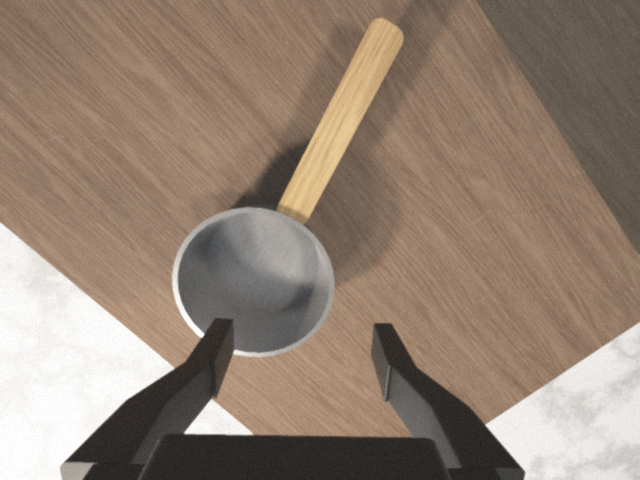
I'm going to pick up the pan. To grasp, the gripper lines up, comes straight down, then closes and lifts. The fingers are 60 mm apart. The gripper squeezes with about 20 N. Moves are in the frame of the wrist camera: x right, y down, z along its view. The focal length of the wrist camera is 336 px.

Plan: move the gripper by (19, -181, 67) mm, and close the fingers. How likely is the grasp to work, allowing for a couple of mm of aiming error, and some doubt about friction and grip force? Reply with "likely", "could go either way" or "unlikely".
unlikely
